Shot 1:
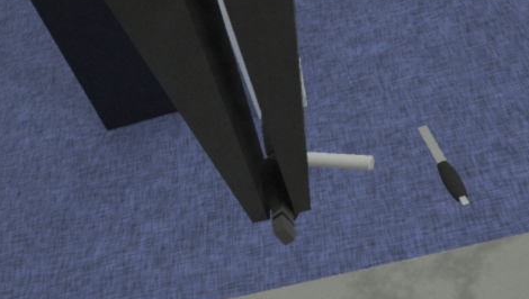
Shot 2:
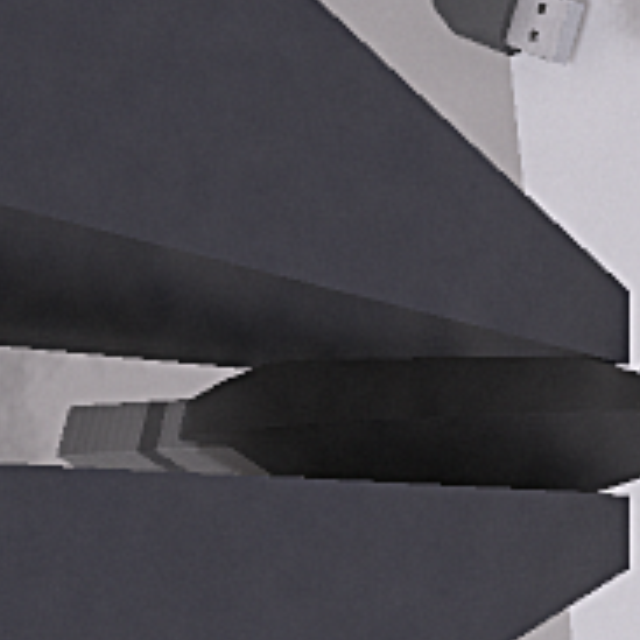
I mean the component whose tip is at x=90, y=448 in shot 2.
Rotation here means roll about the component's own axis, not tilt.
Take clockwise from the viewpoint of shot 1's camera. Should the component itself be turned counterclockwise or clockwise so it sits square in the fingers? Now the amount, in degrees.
clockwise, 22°
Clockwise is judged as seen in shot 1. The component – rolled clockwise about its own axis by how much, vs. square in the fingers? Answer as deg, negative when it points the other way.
-22
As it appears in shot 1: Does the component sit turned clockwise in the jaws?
no
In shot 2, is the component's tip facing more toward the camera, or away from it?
away
